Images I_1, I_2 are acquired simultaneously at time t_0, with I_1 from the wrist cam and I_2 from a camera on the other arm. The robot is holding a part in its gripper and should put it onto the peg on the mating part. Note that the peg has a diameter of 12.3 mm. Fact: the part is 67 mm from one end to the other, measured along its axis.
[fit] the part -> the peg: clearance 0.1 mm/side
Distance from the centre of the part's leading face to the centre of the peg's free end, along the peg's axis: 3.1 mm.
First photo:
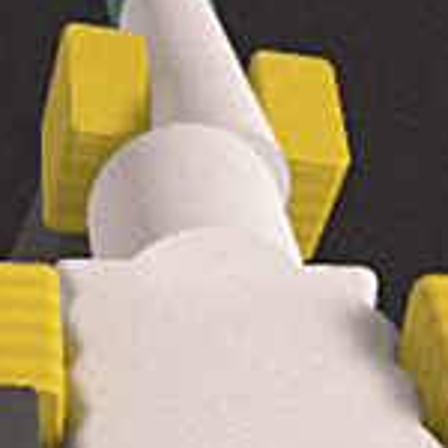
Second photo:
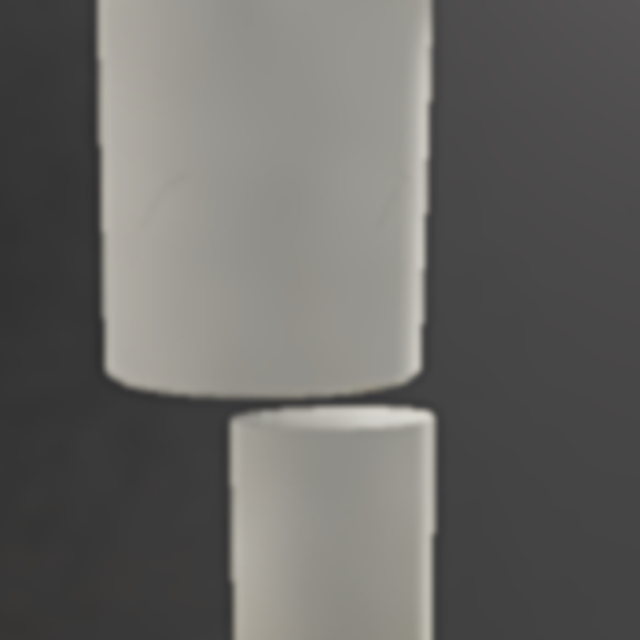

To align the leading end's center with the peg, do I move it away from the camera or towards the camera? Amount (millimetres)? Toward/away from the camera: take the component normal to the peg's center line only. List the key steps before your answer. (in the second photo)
The second photo: leading end at (262, 371), peg at (331, 418)
The first photo: leading end at (183, 212), peg at (228, 187)
Let g be the gap along the axis, d the offset away from the second photo's camera, and s the offset to the right in the second photo
s ≈ -4.2 mm
In the second photo it looks 2.8 mm out along the axis: 1.0 g + 0.1 d = 2.8
In the first photo it looks 0.7 mm out along the axis: 0.35 g - 0.73 d + 0.59 s = 0.7
Solving: g = 3.1 mm, d = -2.9 mm
Answer: away, 2.9 mm

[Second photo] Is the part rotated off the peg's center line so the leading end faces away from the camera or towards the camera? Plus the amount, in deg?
away, 5 deg
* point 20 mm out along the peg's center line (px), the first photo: (256, 259)
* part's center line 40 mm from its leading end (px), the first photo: (231, 422)
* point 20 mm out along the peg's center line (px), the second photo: (329, 70)
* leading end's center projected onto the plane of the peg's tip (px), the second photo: (263, 424)
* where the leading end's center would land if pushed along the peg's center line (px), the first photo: (179, 201)
